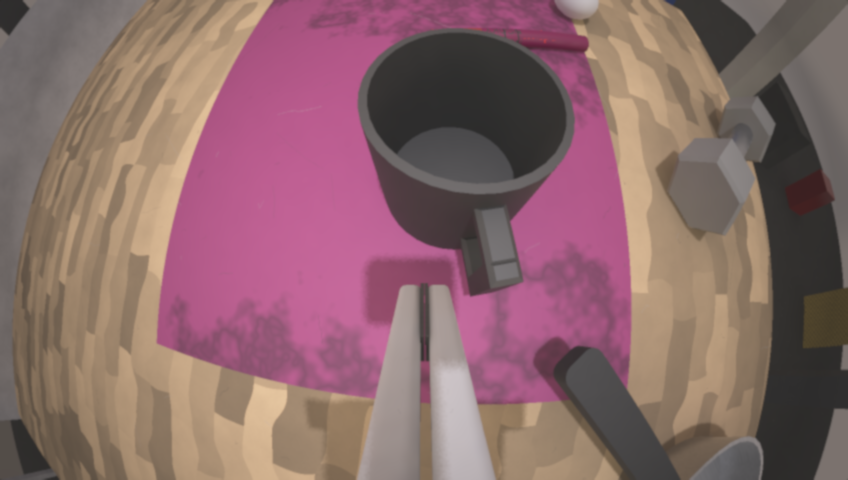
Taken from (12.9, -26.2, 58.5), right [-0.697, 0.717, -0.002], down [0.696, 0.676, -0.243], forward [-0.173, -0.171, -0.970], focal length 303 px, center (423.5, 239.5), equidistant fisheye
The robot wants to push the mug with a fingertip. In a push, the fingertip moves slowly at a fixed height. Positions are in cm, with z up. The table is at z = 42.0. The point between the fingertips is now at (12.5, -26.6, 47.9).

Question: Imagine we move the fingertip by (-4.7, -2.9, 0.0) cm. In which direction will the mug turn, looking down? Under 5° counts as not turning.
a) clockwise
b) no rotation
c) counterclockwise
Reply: b

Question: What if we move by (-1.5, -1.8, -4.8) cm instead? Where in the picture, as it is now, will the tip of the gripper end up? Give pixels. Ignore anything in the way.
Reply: (418, 255)

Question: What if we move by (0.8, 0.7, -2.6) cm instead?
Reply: (422, 323)

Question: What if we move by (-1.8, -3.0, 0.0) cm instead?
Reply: (401, 203)
